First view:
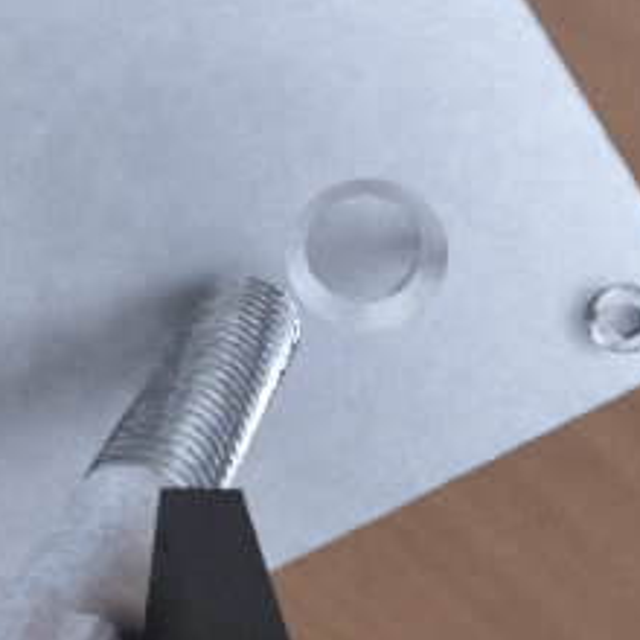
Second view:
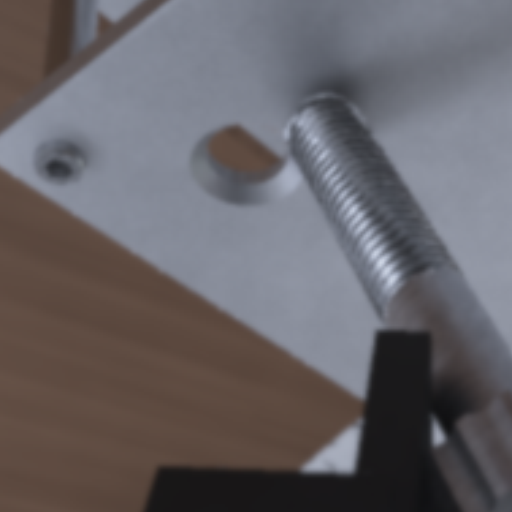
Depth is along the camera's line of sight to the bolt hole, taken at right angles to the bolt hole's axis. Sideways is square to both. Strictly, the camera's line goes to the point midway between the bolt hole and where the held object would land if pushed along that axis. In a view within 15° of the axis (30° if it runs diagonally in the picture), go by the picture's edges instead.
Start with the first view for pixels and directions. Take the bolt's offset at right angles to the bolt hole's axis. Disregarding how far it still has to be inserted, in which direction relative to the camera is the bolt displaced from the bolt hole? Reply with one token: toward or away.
away

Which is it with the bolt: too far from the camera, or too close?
Too far from the camera, 1.6 mm.

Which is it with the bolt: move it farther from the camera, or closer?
Move it closer to the camera, 1.6 mm.

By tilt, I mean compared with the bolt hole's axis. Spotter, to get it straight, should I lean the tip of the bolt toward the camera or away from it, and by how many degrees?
Away from the camera, 2.9°

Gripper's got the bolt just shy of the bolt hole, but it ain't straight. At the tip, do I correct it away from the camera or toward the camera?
Away

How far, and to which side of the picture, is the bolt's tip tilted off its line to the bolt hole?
18.7° to the right

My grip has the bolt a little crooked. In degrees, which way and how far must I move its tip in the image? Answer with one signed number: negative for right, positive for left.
18.7°

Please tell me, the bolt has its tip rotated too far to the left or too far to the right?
Too far to the right.

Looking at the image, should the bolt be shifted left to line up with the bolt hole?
No

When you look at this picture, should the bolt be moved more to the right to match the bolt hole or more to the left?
right

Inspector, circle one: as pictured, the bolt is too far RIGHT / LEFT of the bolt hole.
Left
